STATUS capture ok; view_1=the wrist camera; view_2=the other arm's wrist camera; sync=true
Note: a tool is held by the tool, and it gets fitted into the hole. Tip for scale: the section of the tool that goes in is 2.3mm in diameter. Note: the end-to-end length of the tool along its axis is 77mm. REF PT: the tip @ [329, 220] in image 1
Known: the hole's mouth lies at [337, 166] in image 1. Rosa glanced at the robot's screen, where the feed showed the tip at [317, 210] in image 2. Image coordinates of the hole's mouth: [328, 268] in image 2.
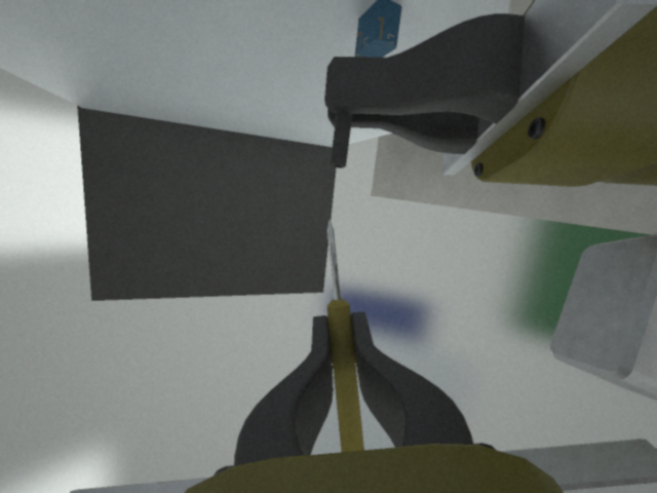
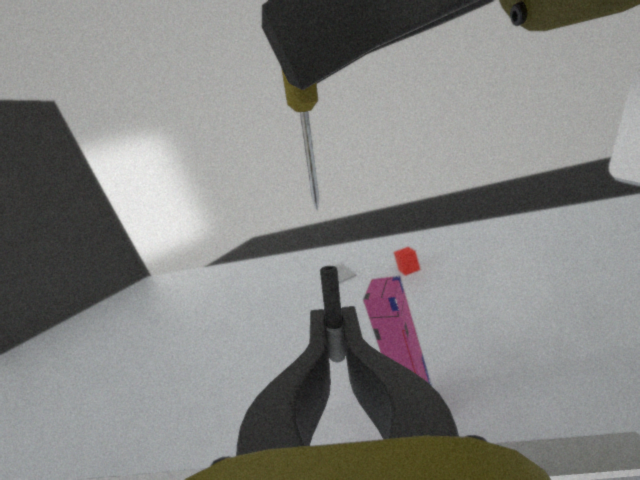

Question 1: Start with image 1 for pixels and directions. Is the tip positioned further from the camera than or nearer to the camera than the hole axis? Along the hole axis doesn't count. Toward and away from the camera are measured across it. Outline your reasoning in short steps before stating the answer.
Image 1: tip at [329, 220], hole at [337, 166]
Image 2: tip at [317, 210], hole at [328, 268]
Let g be the gap along the axis, d the offset away from image 1's camera, and s the offset to the right in image 1
s ≈ -0.5 mm
In image 1 it looks 17.3 mm out along the axis: 0.96 g + 0.29 d = 17.3
In image 2 it looks -1.5 mm across the axis (right is positive): -0.99 d - 0.11 s = -1.5
Solving: g = 17.5 mm, d = 1.6 mm
So: further
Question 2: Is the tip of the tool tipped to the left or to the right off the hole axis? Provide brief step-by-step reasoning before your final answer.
Tip at [329, 220]
50 mm back along its center line: [344, 372]
If it were straight, that would be at [310, 371]
The difference has a component of 34.2 px to the right
At about 3.07 px/mm, that's 34.2 / 3.07 = 11.1 mm
Its tail end leans asin(11.1 / 50) = 13° that way, so its tip points to the left
So: left
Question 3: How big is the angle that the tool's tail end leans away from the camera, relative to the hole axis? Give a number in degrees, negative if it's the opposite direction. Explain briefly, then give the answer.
If it were straight, the tool would be seen about 83° from end-on
It's seen about 83° from end-on
Its tail end leans 83 - 83 = 0°
So: 0
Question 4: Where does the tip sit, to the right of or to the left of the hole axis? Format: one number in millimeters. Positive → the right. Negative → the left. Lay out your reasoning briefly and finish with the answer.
Tip at [329, 220], hole at [337, 166]
Gap along the axis ≈ 17.6 mm
Pushed straight in, it lands at [336, 167]
Its miss has a component of 1.5 px to the left
Scale that way ≈ 3.04 px/mm
Offset = 1.5 / 3.04 = 0.5 mm
So: -0.5
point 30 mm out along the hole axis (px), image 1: [326, 257]
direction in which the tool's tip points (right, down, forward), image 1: [-0.10, -0.99, 0.03]
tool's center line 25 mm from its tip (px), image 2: [304, 116]
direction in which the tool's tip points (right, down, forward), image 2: [0.12, 0.87, 0.48]
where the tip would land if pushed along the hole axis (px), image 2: [323, 267]
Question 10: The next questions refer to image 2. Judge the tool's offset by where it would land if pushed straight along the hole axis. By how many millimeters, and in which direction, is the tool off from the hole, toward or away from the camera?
0.7 mm away from the camera
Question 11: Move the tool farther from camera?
No
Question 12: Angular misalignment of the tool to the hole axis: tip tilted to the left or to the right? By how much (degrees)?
right, 1 deg
